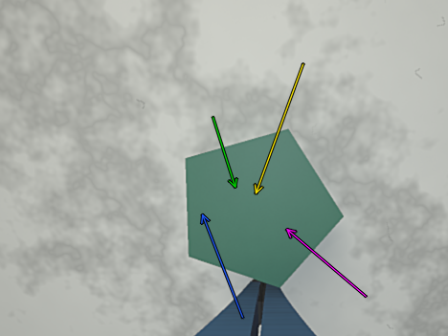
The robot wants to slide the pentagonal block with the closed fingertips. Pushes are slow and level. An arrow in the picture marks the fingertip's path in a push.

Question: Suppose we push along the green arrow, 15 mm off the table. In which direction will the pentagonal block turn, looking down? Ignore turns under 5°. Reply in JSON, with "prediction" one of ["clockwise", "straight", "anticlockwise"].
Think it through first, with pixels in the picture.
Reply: The push goes from [213, 117] to [235, 187].
In the picture, it goes mostly down.
The center of mass is at [260, 200].
The push's line passes left of the center of mass.
Pushing down, left of the center of mass, turns it counterclockwise.
Answer: {"prediction": "anticlockwise"}
